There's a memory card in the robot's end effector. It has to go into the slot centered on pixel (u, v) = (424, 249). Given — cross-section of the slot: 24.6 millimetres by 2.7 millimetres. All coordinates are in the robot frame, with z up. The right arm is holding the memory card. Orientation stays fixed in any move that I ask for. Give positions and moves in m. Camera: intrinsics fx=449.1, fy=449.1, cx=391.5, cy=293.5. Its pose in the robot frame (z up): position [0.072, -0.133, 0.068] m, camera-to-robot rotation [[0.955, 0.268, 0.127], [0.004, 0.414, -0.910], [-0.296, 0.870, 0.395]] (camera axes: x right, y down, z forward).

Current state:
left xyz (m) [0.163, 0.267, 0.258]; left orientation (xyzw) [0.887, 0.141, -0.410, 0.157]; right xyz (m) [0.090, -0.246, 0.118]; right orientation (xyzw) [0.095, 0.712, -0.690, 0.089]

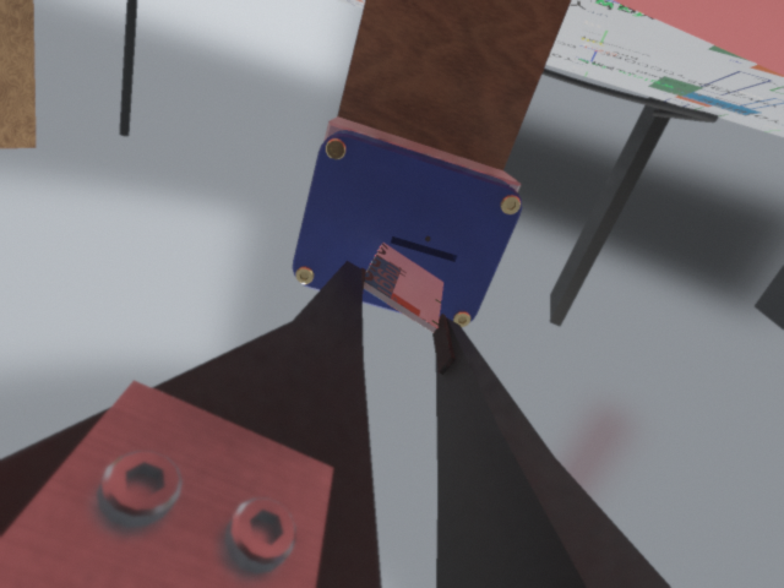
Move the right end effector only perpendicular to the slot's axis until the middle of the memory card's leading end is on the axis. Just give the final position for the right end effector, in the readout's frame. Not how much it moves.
[0.095, -0.246, 0.116]
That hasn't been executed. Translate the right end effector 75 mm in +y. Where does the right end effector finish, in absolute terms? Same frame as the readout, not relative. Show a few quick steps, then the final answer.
Now at [0.090, -0.246, 0.118]
Move by [0.000, 0.075, 0.000]
x: 0.090 + 0.000 = 0.090
y: -0.246 + 0.075 = -0.171
z: 0.118 + 0.000 = 0.118
=> [0.090, -0.171, 0.118]
